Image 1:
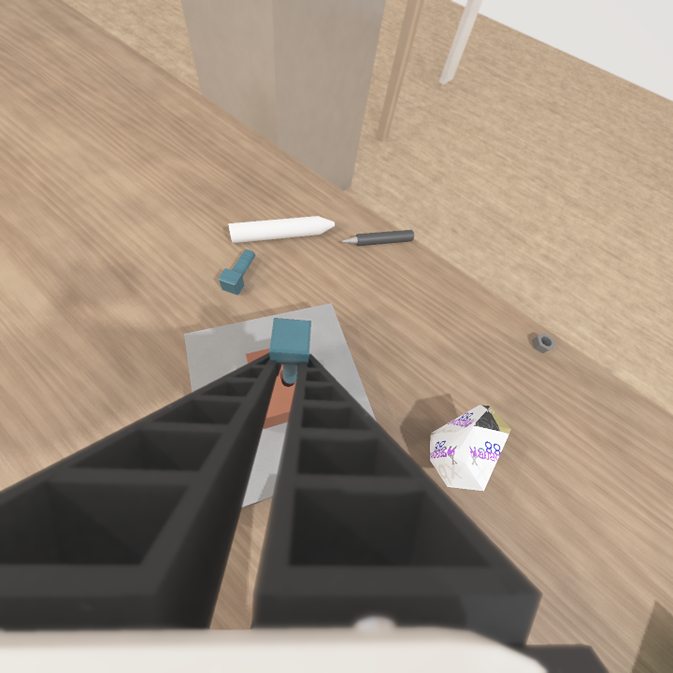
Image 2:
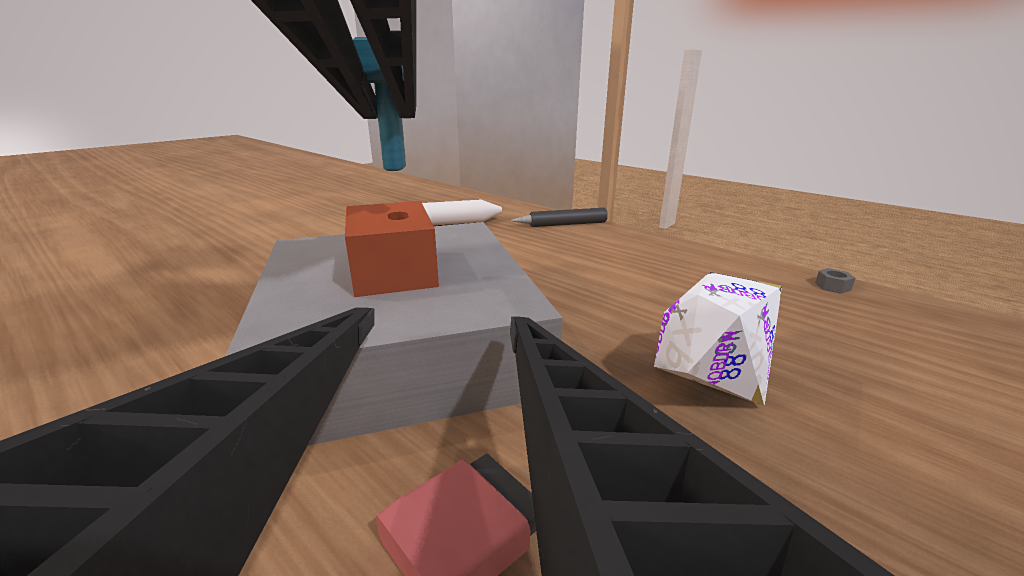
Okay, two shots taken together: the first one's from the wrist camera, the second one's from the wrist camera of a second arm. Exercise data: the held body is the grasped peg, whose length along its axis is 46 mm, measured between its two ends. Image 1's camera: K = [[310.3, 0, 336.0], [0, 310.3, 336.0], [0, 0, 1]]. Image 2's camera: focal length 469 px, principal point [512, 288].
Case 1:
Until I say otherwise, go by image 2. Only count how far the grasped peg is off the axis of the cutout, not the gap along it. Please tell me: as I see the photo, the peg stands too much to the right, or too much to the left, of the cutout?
Too much to the right

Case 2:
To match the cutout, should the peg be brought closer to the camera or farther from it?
Farther

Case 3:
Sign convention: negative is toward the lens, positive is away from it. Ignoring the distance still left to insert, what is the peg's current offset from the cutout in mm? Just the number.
-6.1

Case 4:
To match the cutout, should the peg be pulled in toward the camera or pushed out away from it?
Pushed out
